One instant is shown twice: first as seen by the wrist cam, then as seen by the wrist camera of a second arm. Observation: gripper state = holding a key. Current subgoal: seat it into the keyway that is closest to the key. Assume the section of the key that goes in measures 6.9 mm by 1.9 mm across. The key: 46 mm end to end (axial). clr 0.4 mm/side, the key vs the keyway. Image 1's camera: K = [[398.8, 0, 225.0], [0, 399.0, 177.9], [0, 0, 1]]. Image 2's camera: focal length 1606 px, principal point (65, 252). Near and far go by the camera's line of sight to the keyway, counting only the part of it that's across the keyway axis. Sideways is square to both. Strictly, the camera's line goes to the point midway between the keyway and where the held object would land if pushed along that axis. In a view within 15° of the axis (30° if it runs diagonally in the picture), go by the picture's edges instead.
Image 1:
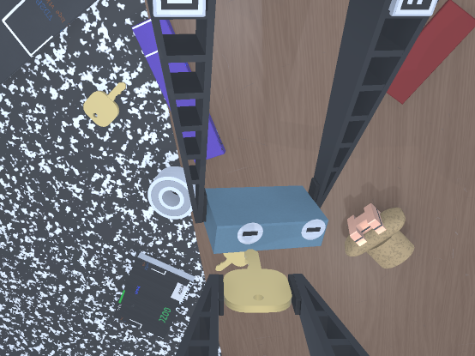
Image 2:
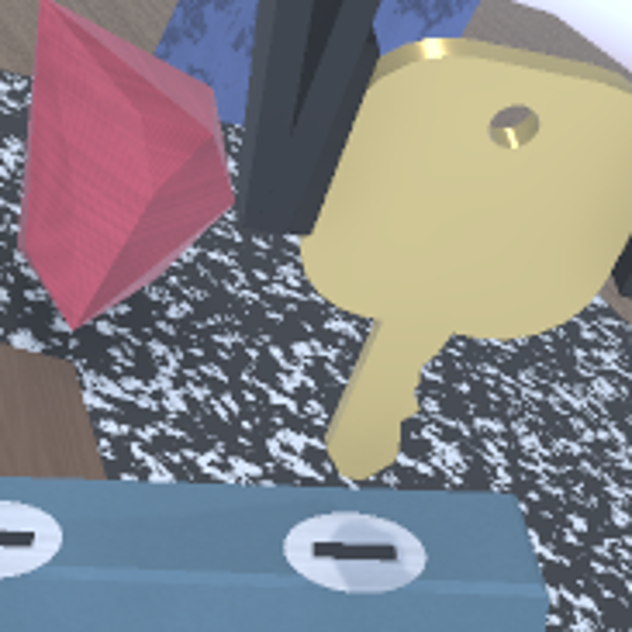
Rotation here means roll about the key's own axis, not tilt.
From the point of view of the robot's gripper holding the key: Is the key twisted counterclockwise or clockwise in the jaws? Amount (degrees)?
0°
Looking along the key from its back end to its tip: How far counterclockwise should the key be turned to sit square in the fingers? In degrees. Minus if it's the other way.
0
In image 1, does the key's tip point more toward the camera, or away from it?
away
